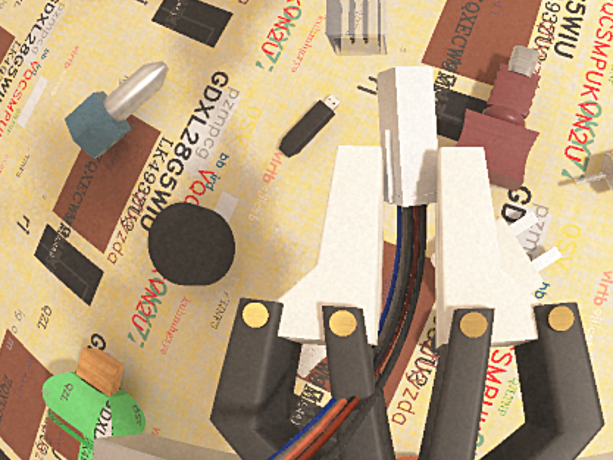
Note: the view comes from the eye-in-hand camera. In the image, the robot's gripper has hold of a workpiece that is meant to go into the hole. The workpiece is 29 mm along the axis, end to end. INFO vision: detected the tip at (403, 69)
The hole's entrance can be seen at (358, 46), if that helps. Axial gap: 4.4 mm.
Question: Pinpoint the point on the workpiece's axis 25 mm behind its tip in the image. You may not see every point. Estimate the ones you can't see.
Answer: (410, 182)

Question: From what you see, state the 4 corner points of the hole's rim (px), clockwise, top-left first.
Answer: (333, 38), (377, 37), (380, 54), (340, 54)

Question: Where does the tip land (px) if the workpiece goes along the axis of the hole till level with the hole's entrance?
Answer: (403, 50)

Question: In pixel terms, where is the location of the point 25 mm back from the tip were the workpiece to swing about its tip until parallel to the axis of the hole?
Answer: (405, 183)

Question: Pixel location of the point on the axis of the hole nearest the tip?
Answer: (357, 66)

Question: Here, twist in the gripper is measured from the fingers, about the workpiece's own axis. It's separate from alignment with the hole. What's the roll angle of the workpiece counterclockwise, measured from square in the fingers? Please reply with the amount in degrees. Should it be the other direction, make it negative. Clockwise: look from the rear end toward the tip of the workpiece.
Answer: -22.7

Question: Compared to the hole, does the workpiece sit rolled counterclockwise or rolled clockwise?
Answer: clockwise

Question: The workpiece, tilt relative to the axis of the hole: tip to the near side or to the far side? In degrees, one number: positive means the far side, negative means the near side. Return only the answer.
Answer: -6.7

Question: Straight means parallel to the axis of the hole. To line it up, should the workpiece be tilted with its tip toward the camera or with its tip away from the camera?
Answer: Tilt it 6.7° with its tip away from the camera.

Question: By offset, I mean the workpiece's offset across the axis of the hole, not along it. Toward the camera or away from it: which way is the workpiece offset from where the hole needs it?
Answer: Away

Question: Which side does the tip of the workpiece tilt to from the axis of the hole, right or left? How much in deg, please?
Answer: left, 2.7°

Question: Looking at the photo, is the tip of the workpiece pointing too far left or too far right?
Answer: It's pointing too far left.
